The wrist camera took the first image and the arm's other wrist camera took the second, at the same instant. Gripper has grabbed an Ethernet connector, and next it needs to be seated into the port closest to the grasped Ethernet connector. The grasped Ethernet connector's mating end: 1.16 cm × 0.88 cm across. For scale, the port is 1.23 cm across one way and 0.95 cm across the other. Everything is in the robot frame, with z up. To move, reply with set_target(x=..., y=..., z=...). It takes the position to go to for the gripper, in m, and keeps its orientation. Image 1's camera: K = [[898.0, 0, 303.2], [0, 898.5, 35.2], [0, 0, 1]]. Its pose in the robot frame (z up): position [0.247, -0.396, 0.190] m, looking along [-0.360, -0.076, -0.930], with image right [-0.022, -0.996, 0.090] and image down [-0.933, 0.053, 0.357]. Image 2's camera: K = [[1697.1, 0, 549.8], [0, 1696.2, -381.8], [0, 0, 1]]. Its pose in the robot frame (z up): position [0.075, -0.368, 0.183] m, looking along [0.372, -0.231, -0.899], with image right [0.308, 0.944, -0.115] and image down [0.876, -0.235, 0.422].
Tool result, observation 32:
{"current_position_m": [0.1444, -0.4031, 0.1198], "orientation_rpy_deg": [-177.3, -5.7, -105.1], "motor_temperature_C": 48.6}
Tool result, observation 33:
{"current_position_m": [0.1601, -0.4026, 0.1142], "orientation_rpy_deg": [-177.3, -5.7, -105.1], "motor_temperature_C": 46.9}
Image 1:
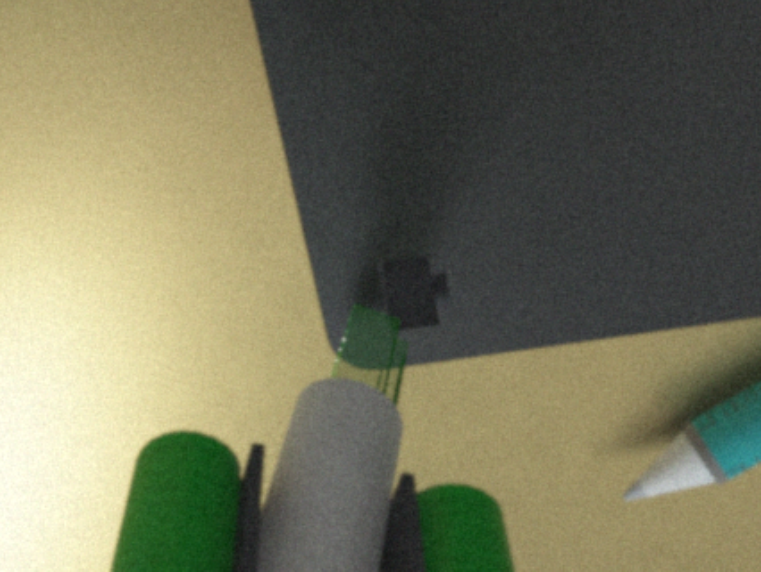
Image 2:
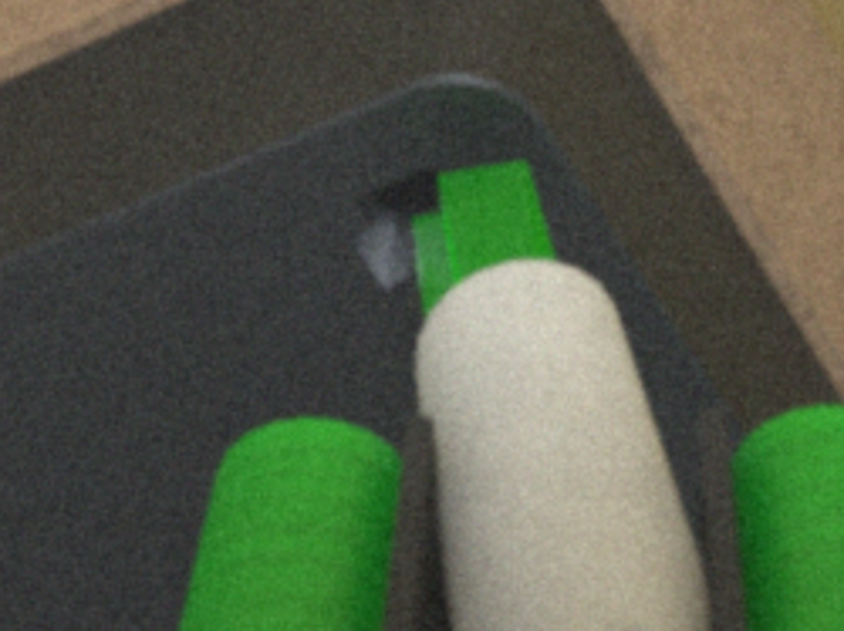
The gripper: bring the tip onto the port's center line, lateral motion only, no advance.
set_target(x=0.1636, y=-0.4088, z=0.1149)
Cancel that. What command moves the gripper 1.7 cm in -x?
set_target(x=0.1431, y=-0.4026, z=0.1142)
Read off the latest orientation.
[-177.3, -5.7, -105.1]
